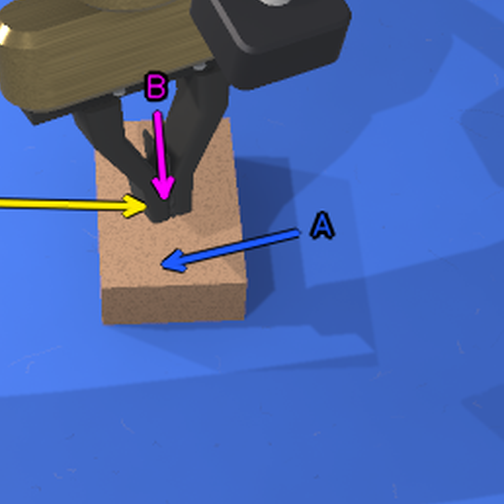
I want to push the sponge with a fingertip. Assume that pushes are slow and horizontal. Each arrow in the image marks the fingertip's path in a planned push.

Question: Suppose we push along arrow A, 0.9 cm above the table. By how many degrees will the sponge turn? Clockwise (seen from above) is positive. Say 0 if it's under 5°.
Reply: 34
